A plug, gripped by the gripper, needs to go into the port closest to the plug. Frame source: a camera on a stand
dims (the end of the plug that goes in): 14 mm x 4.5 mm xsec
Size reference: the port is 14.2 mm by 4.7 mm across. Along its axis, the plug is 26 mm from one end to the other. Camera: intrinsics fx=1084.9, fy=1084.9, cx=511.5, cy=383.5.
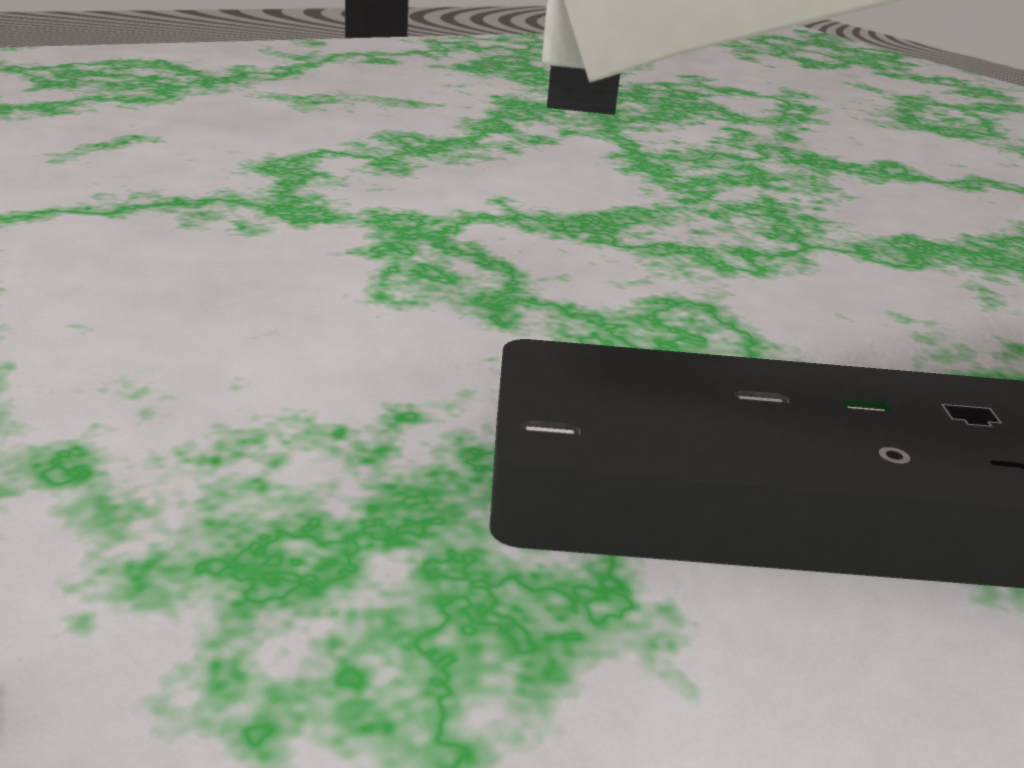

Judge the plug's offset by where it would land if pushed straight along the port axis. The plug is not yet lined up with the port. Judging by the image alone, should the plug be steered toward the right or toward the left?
Toward the right
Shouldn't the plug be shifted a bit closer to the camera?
No
